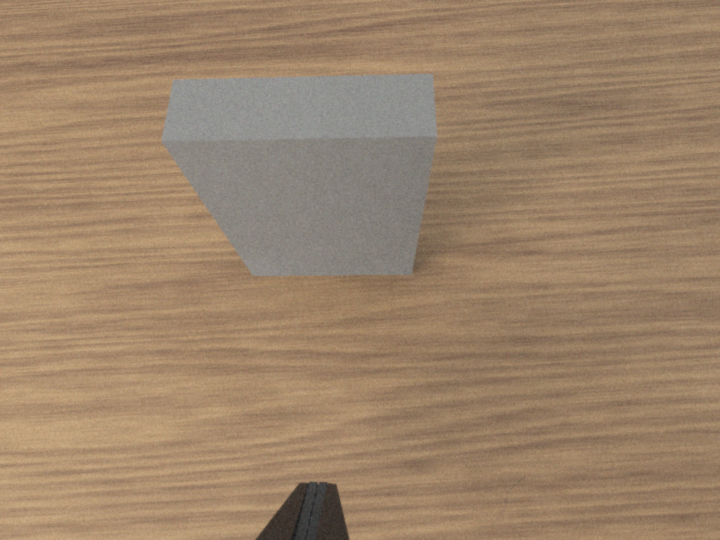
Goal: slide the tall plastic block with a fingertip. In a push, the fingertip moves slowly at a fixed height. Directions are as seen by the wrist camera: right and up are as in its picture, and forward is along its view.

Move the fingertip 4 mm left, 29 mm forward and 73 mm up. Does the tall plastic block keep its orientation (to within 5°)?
No.

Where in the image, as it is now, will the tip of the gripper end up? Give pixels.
(315, 198)

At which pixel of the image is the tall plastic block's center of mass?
(320, 200)

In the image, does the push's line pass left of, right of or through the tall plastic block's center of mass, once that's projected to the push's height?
Left of it
